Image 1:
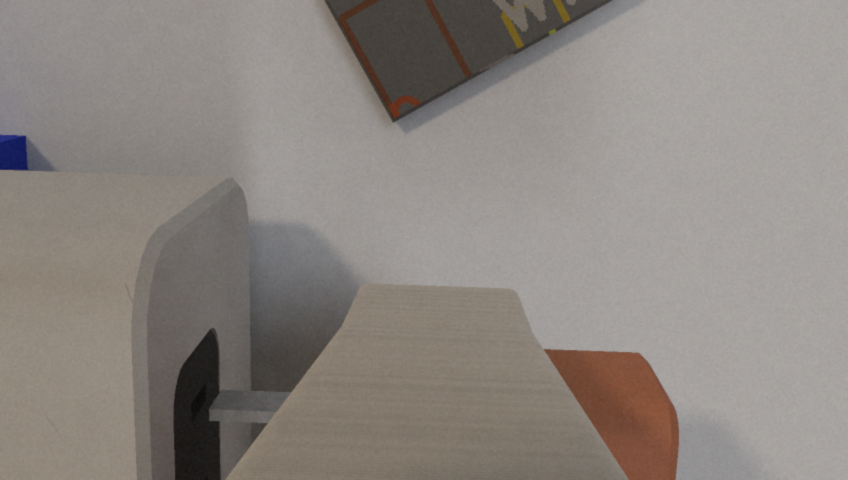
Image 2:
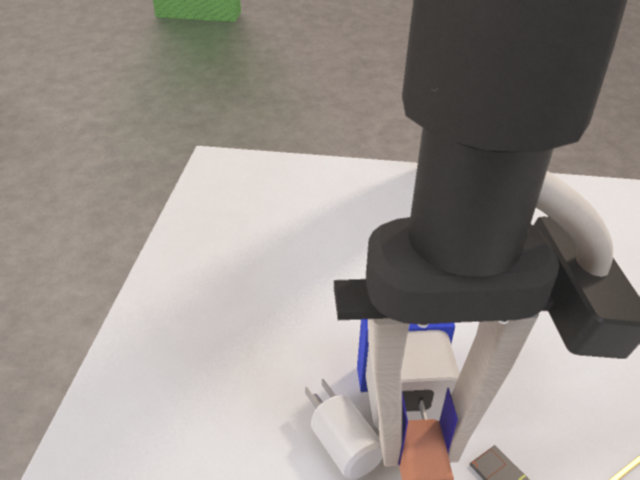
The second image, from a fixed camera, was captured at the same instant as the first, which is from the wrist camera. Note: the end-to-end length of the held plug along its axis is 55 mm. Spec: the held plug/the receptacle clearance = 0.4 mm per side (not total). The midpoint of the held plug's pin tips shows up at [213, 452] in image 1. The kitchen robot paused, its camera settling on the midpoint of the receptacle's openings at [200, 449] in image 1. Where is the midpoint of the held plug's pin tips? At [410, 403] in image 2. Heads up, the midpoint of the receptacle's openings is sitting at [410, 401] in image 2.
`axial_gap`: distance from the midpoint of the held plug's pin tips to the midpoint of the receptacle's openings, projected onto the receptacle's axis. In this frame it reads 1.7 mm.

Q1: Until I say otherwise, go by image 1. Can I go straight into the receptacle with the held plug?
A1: Yes. It's lined up and straight, so guide it straight in.
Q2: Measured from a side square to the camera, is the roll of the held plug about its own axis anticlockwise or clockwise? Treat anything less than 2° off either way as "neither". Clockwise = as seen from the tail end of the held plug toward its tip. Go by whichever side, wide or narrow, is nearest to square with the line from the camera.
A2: Anticlockwise
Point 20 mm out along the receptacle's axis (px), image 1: [359, 455]
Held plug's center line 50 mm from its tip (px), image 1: [613, 467]
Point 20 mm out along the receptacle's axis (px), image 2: [416, 430]
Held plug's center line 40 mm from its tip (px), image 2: [424, 464]
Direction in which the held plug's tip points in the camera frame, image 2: [-0.07, -0.65, 0.76]
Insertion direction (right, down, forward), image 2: [-0.07, -0.65, 0.76]
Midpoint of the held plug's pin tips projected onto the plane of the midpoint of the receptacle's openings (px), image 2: [410, 401]
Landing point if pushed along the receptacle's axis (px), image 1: [200, 451]
